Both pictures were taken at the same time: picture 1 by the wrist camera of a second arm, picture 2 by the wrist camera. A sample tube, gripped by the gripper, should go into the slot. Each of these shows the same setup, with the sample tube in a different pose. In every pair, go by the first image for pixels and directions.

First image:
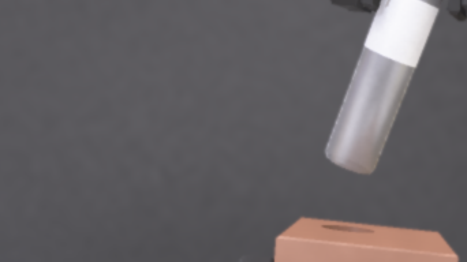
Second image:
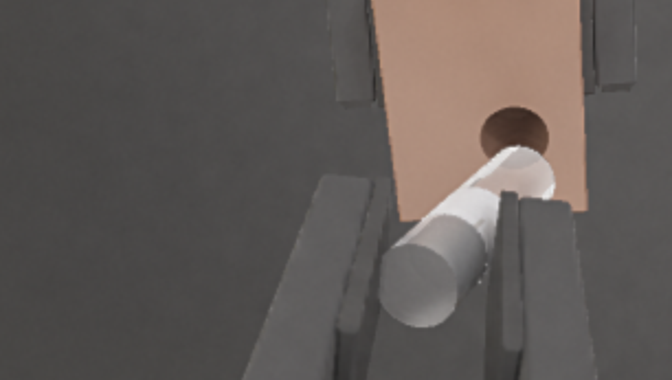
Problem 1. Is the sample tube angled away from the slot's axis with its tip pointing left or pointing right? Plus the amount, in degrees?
left, 15°
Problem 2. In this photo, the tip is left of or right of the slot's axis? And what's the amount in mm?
left, 1.2 mm
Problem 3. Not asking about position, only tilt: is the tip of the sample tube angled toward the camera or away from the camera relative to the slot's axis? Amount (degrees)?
away, 12°
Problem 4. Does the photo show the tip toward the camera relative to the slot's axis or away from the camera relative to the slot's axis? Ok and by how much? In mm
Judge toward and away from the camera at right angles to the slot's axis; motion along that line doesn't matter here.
away, 0.7 mm
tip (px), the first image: (348, 164)
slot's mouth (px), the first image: (348, 228)

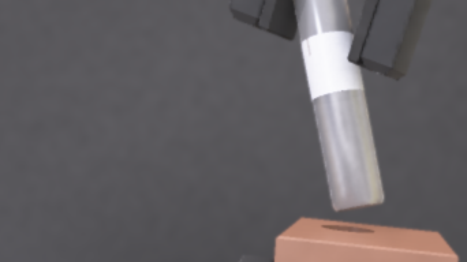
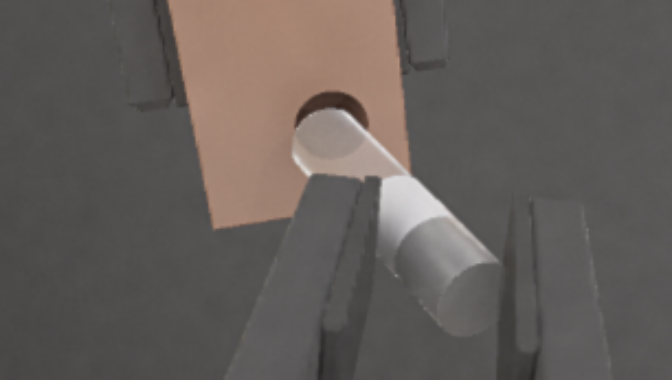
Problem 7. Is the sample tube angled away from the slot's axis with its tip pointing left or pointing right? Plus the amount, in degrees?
right, 17°
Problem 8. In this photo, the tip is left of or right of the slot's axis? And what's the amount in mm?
right, 1.8 mm
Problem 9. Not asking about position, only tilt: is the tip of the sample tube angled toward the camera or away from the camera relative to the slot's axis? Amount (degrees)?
toward, 7°
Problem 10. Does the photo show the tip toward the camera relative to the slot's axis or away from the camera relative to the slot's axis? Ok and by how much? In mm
toward, 0.1 mm
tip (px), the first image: (359, 207)
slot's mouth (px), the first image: (348, 228)

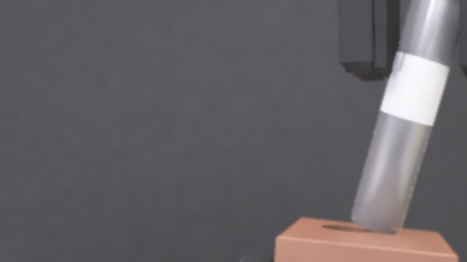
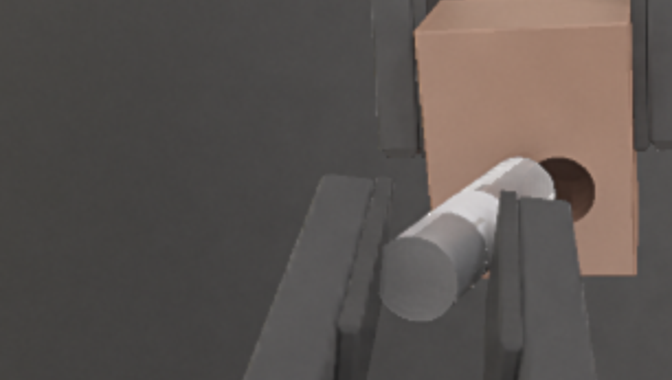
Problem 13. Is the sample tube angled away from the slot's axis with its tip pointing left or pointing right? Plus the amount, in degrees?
left, 10°
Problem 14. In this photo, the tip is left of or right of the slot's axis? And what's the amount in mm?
right, 5.4 mm
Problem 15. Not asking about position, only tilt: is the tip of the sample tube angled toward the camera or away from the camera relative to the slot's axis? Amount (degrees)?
away, 7°
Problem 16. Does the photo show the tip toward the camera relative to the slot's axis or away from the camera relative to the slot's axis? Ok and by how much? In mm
toward, 0.9 mm
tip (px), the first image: (375, 226)
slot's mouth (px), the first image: (348, 228)

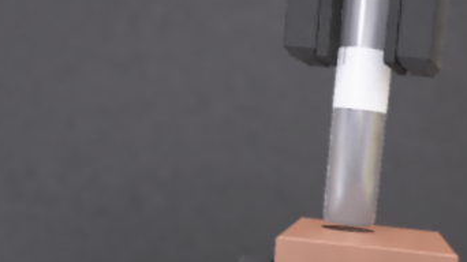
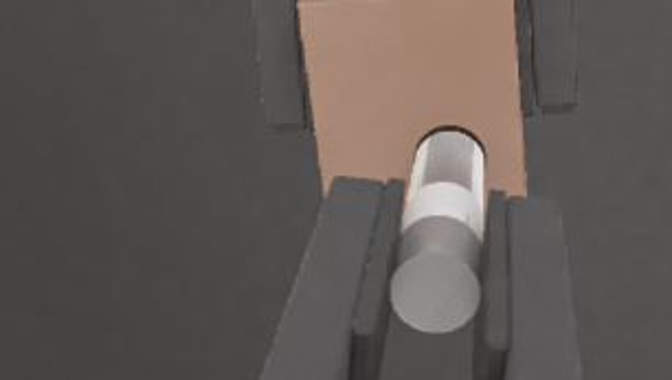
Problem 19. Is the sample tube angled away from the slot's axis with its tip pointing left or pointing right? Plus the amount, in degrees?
0°
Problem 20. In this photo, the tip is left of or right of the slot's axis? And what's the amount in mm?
0.0 mm
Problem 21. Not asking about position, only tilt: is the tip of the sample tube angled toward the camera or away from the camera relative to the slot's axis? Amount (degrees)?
0°
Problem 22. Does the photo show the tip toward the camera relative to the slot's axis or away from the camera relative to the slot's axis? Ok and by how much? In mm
0.0 mm
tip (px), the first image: (348, 223)
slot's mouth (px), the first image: (348, 228)
